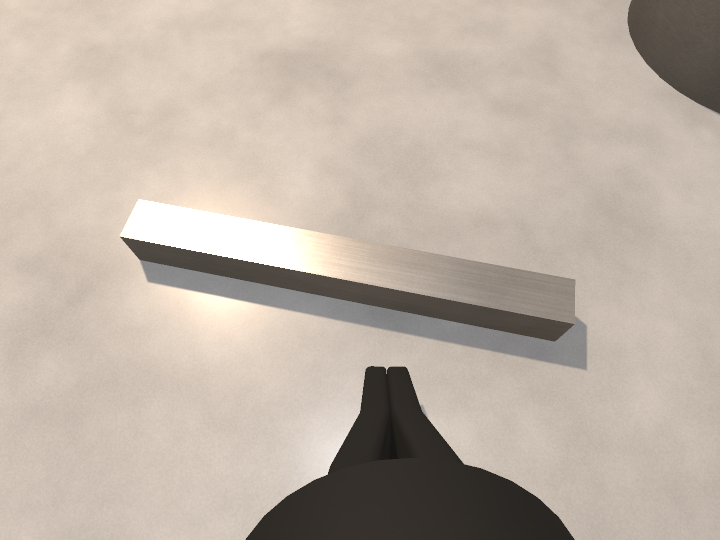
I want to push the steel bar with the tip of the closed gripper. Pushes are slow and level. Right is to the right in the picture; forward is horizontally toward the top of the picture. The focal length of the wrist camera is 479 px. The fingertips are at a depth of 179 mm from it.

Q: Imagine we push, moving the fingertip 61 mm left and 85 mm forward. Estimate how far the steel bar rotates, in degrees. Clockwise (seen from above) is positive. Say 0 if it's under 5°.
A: 19

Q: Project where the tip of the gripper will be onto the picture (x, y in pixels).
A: [247, 206]

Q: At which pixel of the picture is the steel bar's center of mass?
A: [343, 269]

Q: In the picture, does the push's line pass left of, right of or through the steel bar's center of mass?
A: Left of it

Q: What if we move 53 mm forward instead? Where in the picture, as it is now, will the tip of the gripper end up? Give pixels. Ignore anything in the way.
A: [383, 267]

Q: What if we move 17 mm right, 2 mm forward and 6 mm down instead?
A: [427, 393]

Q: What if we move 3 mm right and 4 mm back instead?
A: [395, 405]

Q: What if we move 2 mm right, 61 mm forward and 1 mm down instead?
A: [387, 253]

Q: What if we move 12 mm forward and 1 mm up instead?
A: [385, 361]
